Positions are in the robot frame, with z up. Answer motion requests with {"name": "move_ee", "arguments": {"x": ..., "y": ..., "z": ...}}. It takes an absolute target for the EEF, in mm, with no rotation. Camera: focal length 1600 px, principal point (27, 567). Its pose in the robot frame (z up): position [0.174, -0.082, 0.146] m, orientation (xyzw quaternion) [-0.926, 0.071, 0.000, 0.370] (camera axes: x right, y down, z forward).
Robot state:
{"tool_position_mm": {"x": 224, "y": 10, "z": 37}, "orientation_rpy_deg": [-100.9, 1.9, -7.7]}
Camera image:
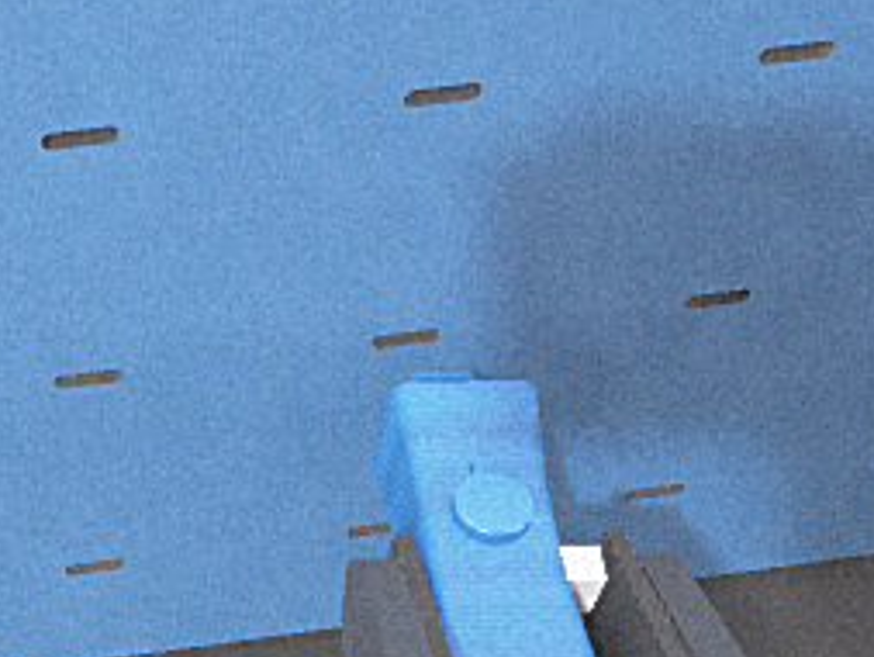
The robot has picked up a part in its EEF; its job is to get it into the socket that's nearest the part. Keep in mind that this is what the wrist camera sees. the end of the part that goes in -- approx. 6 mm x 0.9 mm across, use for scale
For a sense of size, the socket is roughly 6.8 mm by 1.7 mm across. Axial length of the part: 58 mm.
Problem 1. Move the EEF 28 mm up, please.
{"name": "move_ee", "arguments": {"x": 224, "y": 10, "z": 65}}

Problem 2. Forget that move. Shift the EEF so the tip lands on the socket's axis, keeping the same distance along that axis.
{"name": "move_ee", "arguments": {"x": 221, "y": 10, "z": 39}}
